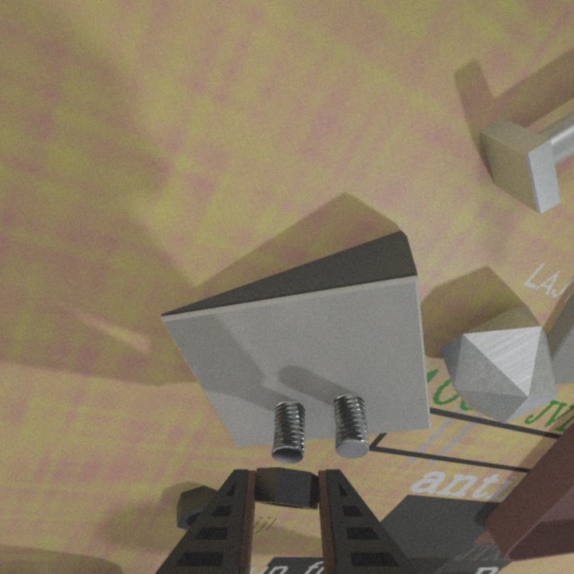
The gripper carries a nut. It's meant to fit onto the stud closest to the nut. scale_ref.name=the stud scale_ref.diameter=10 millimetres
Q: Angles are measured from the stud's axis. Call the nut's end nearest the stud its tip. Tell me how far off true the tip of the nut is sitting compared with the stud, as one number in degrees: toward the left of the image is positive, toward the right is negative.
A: -3°
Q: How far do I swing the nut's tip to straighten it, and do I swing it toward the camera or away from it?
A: 21°, away from the camera
